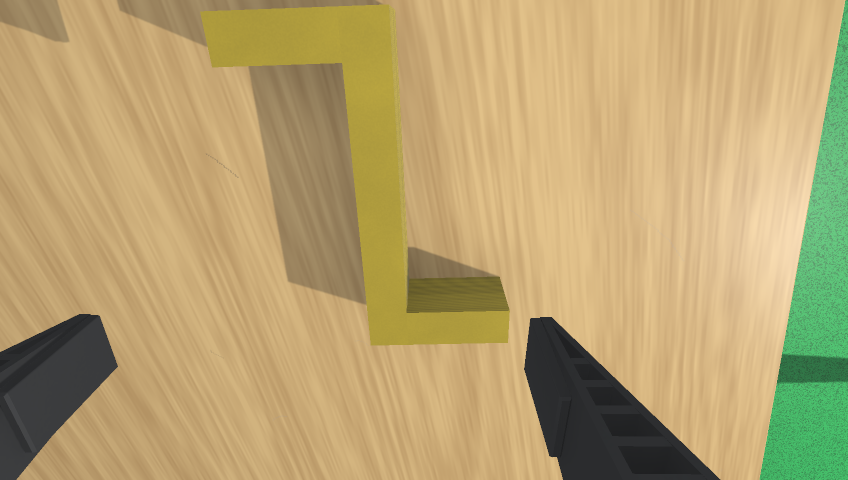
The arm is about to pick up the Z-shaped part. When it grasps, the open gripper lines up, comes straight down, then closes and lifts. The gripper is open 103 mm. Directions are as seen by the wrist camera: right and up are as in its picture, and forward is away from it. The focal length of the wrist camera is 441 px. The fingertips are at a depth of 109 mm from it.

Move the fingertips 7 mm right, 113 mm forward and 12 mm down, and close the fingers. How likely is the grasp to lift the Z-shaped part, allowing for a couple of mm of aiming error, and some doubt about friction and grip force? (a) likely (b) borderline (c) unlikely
c
